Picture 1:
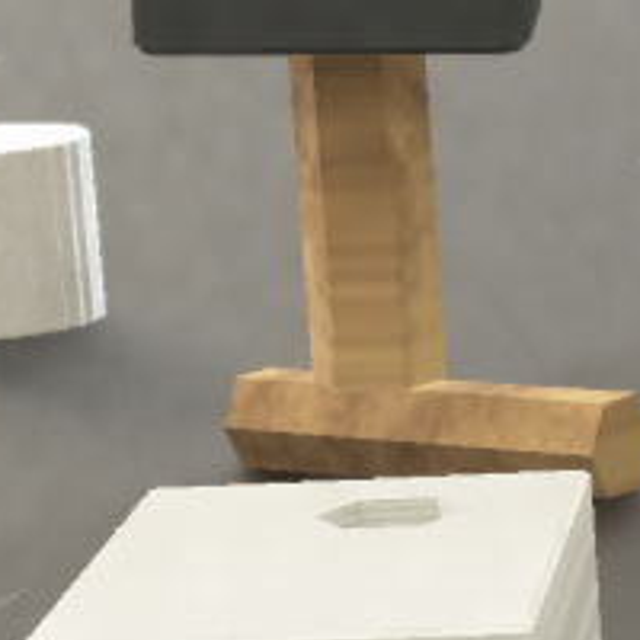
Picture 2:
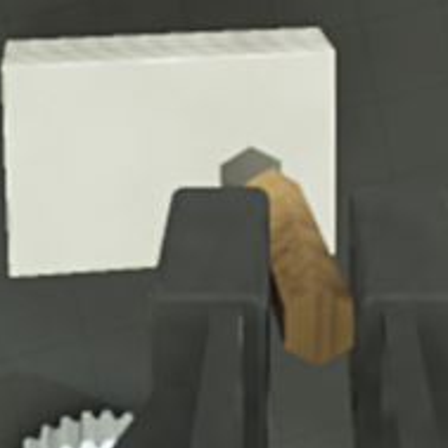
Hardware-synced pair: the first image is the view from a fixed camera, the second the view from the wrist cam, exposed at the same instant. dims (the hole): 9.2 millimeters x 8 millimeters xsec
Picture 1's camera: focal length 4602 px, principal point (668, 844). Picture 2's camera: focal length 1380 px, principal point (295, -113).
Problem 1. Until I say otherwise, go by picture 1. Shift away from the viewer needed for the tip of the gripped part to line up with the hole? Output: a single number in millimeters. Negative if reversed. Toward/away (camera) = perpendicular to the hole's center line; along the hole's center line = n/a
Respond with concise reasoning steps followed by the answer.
Picture 1: leading end at (380, 380), hole at (391, 512)
Picture 2: leading end at (271, 199), hole at (251, 180)
Let g be the gap along the axis, d the offset away from picture 1's camera, and s the offset to the right in picture 1
s ≈ -0.1 mm
In picture 1 it looks 7.7 mm out along the axis: 0.98 g + 0.2 d = 7.7
In picture 2 it looks 1.5 mm across the axis (right is positive): 0.99 d - 0.17 s = 1.5
Solving: g = 7.6 mm, d = 1.5 mm
So: -1.5
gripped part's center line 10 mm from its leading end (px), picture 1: (367, 209)
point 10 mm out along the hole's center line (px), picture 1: (379, 343)
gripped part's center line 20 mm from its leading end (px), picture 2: (297, 268)
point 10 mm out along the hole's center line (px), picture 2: (261, 210)
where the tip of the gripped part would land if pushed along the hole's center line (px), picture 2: (263, 177)
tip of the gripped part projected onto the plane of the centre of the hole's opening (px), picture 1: (389, 507)

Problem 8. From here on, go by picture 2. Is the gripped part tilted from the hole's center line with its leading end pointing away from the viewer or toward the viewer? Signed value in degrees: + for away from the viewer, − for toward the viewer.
0
